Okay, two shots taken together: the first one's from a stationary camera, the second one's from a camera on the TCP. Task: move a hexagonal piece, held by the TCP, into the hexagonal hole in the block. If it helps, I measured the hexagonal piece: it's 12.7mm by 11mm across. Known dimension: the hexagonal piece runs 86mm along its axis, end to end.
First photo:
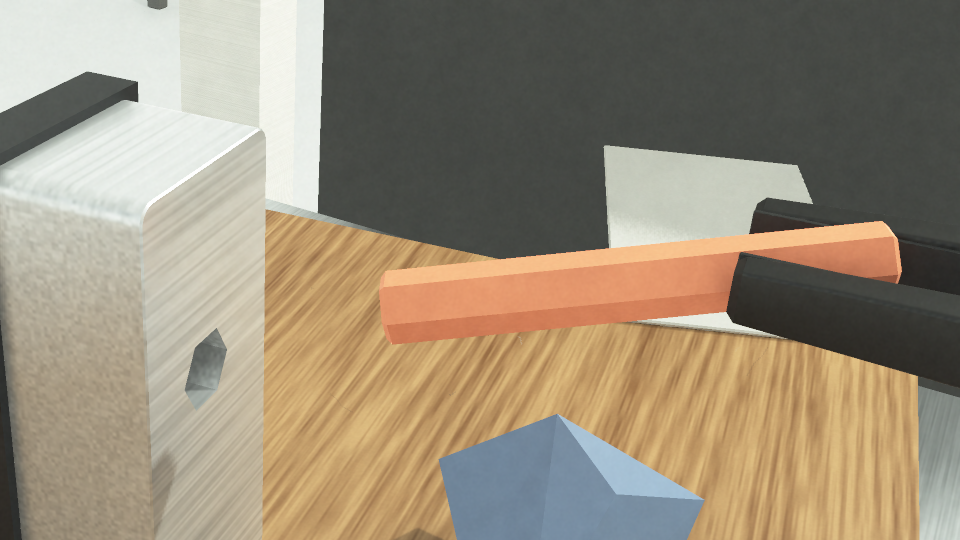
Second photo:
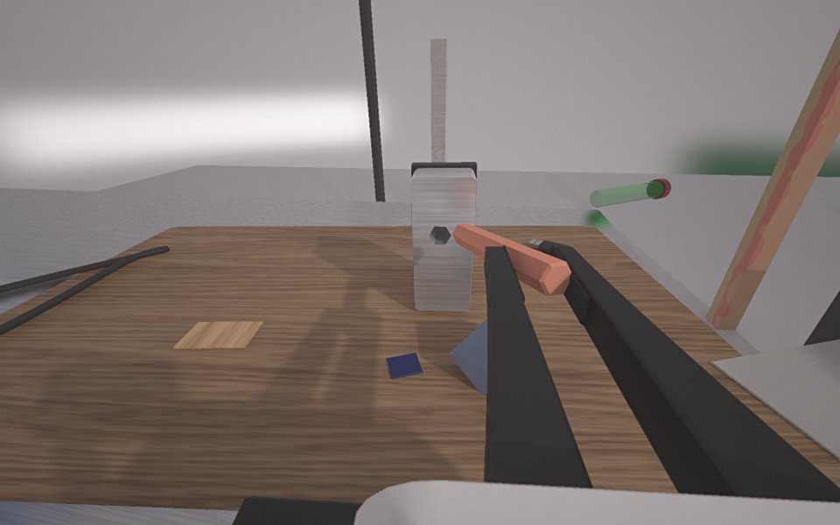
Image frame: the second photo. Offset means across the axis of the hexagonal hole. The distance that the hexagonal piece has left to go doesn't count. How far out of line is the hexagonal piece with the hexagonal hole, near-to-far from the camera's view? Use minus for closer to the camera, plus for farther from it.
-12.1 mm
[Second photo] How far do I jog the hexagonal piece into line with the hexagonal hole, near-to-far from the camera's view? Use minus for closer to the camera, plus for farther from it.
+12.1 mm
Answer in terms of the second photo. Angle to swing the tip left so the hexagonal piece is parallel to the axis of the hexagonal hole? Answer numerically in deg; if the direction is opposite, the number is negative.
-19
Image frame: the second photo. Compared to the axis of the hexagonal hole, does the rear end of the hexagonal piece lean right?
yes
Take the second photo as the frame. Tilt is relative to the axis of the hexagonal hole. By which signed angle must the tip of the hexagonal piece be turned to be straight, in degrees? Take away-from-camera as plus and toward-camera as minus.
-11°
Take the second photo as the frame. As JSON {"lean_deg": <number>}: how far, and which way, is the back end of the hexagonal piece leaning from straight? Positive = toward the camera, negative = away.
{"lean_deg": 11}
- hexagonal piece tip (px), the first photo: (383, 308)
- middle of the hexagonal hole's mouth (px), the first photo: (206, 369)
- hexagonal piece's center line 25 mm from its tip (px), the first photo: (529, 293)
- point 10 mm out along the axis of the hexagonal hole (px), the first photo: (258, 383)
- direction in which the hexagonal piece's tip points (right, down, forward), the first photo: [-0.99, 0.10, 0.05]
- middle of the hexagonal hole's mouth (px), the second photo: (440, 235)
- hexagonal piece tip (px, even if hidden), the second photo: (462, 233)
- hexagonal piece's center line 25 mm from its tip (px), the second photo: (480, 242)
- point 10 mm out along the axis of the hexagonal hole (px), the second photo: (439, 241)
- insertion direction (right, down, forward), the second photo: [0.07, -0.47, 0.88]
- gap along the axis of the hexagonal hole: 26.9 mm
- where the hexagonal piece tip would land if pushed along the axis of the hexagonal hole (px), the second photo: (460, 217)
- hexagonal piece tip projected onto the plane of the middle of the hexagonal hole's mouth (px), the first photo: (242, 273)
